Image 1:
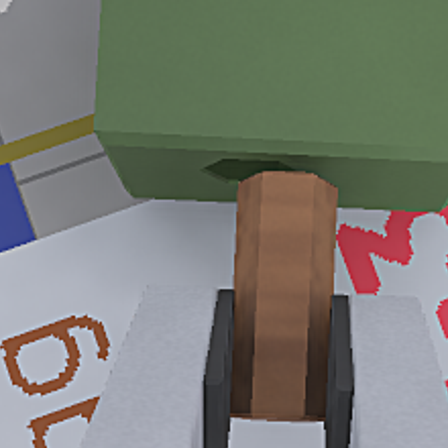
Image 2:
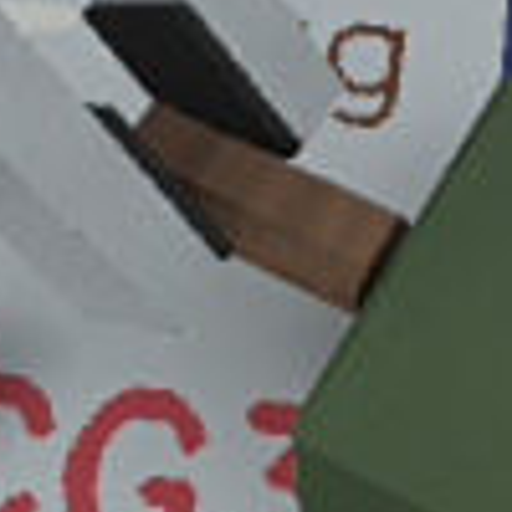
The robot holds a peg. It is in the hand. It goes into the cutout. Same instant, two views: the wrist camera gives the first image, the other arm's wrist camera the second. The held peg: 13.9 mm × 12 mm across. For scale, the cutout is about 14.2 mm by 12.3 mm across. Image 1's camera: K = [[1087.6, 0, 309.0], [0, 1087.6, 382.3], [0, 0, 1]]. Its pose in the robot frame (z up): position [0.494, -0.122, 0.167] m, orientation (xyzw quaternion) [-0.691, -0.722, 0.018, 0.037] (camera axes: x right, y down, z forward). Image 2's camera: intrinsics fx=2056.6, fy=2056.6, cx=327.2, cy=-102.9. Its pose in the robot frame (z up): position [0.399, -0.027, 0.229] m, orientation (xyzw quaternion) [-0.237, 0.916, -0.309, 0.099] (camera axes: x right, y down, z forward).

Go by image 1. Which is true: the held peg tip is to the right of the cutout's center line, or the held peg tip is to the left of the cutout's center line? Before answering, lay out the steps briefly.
Tip at (288, 182), cutout at (252, 172)
Gap along the axis ≈ 2.0 mm
Pushed straight in, it lands at (288, 168)
Its miss has a component of 36.1 px to the right
Scale that way ≈ 7.13 px/mm
Offset = 36.1 / 7.13 = 5.1 mm
=> right
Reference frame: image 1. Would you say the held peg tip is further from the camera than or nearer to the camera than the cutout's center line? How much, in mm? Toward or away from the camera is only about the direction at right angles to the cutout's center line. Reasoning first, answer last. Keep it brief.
Image 1: tip at (288, 182), cutout at (252, 172)
Image 2: tip at (384, 268), cutout at (420, 253)
Let g be the gap along the axis, d the offset away from image 1's camera, and s the offset to the right in image 1
s ≈ 5.1 mm
In image 1 it looks 1.0 mm out along the axis: 0.96 g + 0.26 d = 1.0
In image 2 it looks 3.0 mm out along the axis: 0.98 g - 0.2 d + 0.09 s = 3.0
Solving: g = 1.9 mm, d = -3.3 mm
=> 3.3 mm nearer
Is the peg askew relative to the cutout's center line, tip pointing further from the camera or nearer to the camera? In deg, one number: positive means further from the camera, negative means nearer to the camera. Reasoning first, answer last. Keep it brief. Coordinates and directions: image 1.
If it were straight, the peg would be seen about 75° from end-on
It's seen about 75° from end-on
Its rear end leans 75 - 75 = 0°
=> 0
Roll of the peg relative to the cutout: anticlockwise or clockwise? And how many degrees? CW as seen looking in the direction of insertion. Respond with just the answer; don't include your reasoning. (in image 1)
0°
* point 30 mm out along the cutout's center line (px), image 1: (242, 383)
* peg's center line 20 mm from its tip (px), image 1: (281, 325)
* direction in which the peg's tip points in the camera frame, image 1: [0.04, -1.00, 0.08]
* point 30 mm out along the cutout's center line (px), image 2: (201, 146)
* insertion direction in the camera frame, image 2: [0.87, 0.37, -0.33]
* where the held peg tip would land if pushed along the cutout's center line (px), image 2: (399, 275)
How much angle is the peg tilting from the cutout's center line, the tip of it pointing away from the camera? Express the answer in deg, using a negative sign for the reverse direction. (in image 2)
0
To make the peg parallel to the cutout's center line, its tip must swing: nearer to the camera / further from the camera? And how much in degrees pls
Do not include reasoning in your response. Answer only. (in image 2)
0°
